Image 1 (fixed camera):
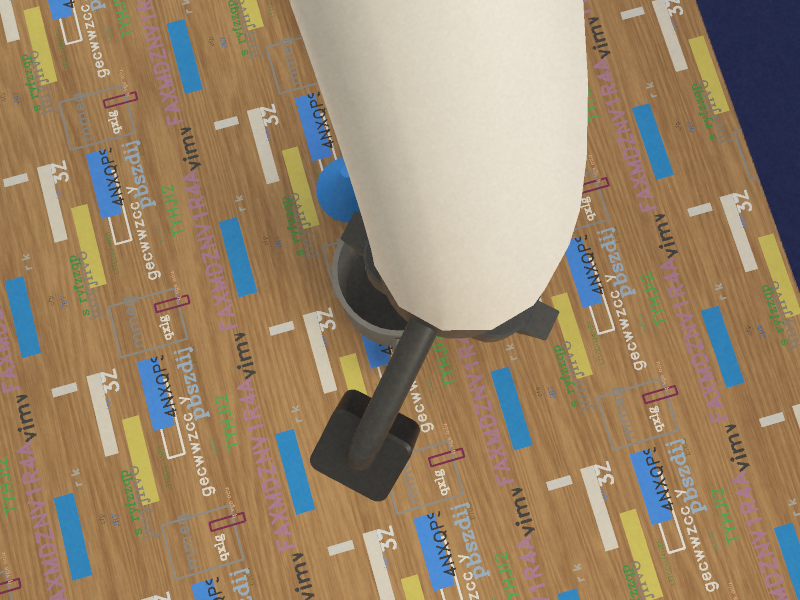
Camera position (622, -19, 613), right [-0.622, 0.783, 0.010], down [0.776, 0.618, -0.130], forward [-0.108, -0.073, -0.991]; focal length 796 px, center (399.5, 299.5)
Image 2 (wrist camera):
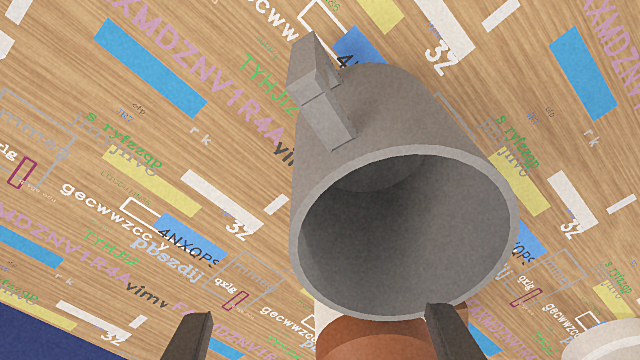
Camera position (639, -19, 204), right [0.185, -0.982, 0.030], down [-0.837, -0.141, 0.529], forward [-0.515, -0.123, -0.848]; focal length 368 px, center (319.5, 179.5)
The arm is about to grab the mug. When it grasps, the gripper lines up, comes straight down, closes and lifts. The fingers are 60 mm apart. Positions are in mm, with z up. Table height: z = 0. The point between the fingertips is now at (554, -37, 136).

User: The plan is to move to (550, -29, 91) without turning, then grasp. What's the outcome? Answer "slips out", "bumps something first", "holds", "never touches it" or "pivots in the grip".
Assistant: holds
